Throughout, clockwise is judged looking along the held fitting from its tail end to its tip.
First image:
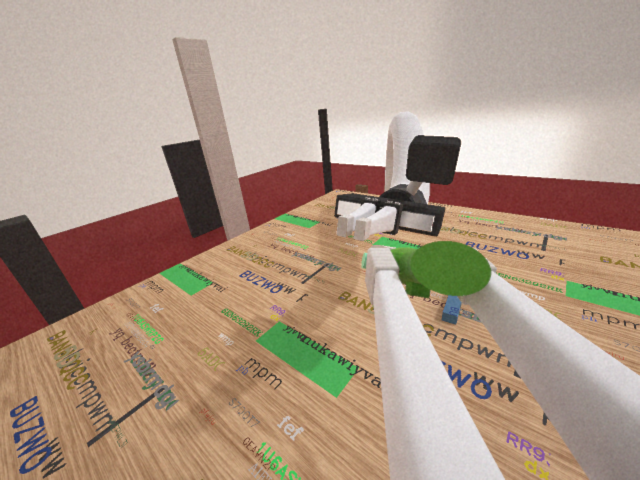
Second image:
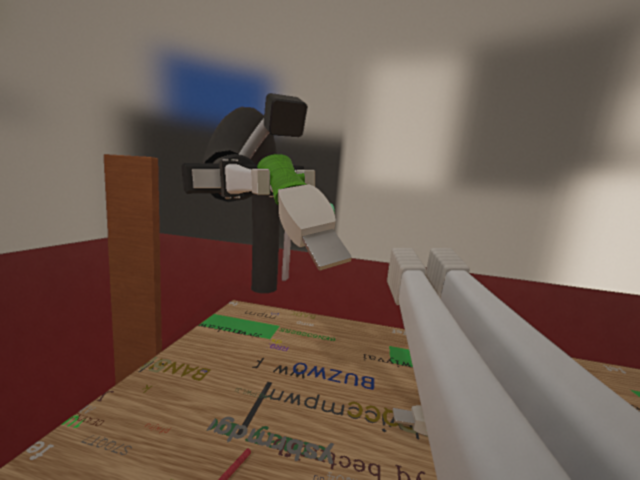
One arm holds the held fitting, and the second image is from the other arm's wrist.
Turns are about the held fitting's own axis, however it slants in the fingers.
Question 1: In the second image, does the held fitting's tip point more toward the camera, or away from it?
toward
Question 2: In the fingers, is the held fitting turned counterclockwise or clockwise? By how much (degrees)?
clockwise, 9°
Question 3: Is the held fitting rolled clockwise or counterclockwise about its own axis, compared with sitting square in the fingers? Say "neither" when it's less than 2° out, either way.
clockwise
